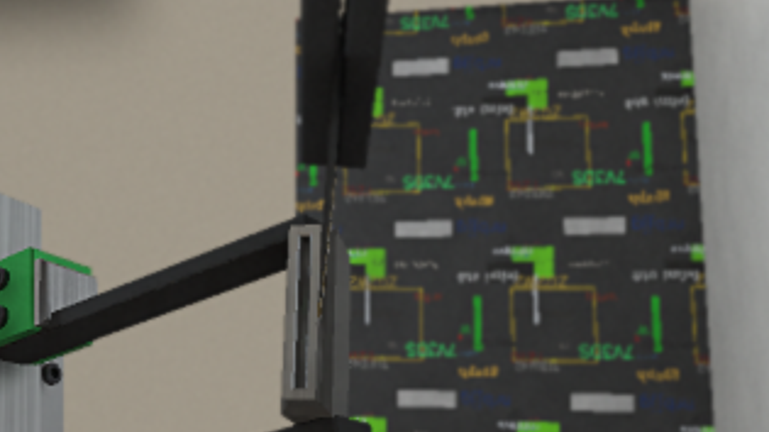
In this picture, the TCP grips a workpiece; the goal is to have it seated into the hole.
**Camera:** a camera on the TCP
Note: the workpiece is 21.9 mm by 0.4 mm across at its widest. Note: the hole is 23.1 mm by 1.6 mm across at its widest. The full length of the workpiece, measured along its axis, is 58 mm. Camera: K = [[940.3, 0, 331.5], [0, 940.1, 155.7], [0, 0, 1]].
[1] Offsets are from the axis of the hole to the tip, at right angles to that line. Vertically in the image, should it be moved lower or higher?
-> Lower
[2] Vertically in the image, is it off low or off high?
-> High
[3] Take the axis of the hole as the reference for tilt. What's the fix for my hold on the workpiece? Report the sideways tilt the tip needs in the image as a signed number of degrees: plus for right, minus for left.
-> 11°
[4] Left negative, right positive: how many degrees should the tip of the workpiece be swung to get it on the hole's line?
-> 11°
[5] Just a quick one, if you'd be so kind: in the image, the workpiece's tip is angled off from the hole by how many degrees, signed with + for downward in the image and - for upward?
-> +5°
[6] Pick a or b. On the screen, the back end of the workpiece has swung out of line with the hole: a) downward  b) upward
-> b
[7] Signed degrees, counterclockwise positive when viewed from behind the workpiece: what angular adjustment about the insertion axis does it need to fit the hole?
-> +4
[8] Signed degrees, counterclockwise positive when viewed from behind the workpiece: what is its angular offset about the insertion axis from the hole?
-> -4
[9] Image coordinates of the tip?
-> [325, 255]
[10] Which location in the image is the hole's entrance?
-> [302, 308]
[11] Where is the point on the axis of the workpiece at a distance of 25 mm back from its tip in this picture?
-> [331, 181]
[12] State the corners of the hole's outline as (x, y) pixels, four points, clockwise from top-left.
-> [299, 235], [310, 234], [304, 387], [293, 387]
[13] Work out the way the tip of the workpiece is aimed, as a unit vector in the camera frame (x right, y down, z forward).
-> [-0.03, 0.47, 0.88]
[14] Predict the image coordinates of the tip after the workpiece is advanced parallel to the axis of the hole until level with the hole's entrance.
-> [327, 258]
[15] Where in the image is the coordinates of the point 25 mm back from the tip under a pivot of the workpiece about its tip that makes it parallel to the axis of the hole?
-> [294, 199]
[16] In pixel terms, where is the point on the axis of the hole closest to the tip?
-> [300, 306]
